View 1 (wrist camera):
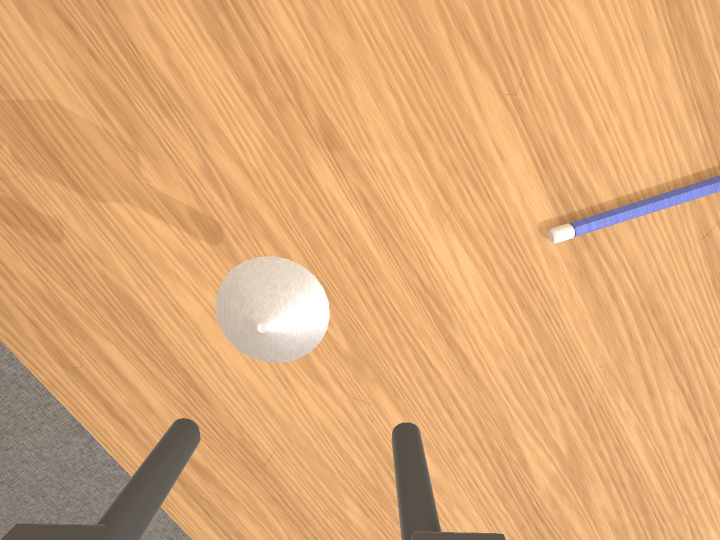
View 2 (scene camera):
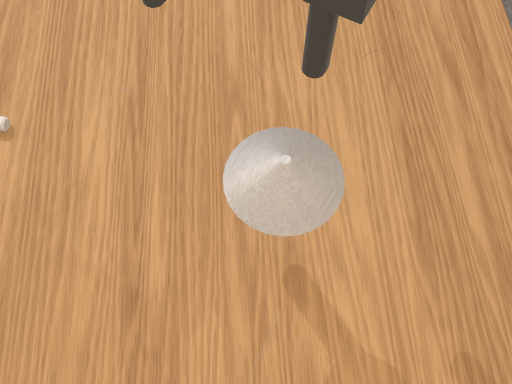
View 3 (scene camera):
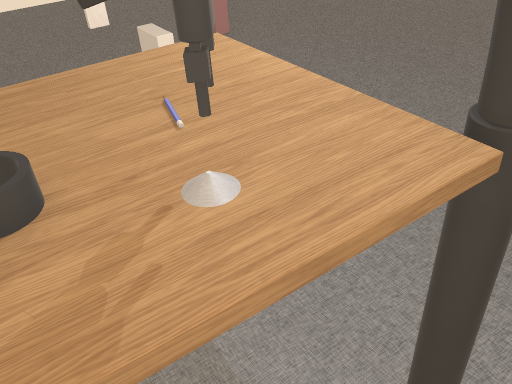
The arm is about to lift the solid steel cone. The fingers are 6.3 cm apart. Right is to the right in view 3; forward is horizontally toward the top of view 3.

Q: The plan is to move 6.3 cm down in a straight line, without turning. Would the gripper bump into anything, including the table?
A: No.
